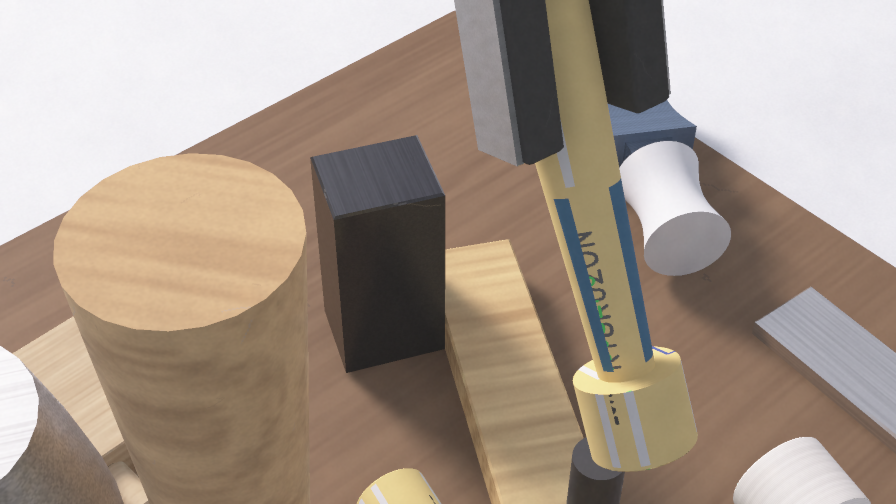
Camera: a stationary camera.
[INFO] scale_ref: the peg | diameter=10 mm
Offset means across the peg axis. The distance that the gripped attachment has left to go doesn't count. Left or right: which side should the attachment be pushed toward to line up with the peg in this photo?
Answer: left
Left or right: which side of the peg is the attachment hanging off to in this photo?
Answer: right
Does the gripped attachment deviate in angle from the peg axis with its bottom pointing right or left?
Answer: Right
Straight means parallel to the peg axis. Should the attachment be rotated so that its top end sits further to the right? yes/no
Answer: yes
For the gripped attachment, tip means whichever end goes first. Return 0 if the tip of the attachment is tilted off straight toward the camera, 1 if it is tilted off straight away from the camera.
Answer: 0
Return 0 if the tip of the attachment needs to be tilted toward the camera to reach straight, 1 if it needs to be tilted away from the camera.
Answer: 1
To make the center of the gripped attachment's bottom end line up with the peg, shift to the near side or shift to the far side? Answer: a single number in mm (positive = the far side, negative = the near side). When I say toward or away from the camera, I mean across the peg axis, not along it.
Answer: 7
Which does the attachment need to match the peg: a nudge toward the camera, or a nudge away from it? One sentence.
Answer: It needs a nudge away from the camera.
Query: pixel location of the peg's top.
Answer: (599, 457)
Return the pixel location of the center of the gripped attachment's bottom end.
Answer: (644, 445)
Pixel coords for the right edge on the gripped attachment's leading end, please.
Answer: (698, 438)
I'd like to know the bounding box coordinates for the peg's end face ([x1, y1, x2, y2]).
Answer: [572, 435, 626, 480]
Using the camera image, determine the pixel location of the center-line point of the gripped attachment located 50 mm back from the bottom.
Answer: (578, 170)
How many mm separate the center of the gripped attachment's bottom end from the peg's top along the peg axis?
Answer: 15 mm
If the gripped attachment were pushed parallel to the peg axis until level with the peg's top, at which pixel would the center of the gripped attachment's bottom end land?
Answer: (635, 495)
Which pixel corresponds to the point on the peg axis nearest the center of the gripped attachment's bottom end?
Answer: (606, 406)
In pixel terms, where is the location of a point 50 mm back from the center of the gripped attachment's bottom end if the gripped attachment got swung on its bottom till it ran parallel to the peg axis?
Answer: (682, 240)
